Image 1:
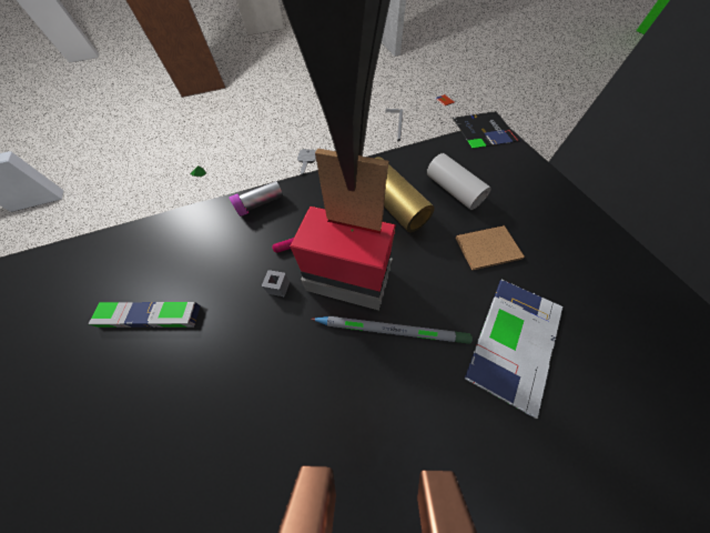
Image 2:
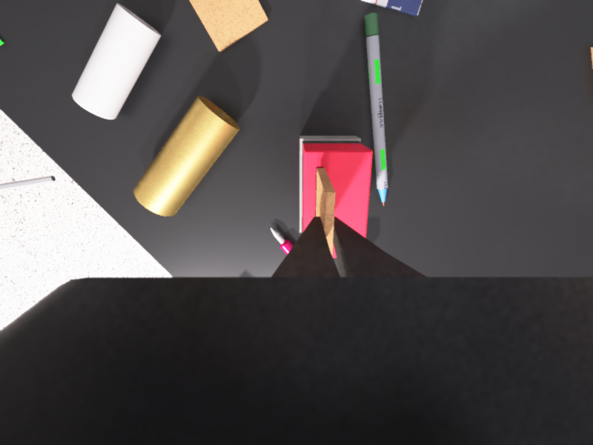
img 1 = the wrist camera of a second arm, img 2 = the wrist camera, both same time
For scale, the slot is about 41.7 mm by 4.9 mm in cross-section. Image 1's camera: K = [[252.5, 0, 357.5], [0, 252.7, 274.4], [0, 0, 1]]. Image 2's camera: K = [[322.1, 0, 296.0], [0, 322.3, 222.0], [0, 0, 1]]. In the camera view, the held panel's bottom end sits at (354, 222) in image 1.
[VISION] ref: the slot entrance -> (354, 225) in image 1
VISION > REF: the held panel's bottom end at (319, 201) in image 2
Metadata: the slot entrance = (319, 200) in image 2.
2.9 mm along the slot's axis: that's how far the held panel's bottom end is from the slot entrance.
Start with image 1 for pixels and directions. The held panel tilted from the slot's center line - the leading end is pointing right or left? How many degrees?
0°
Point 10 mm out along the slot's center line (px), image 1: (353, 216)
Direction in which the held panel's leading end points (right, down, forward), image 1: [0.01, 0.47, 0.88]
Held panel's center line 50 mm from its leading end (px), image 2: (327, 232)
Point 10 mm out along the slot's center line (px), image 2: (320, 205)
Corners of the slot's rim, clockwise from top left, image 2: (316, 166), (324, 166), (322, 231), (314, 231)
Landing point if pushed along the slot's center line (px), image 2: (319, 200)
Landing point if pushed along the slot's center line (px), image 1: (354, 225)
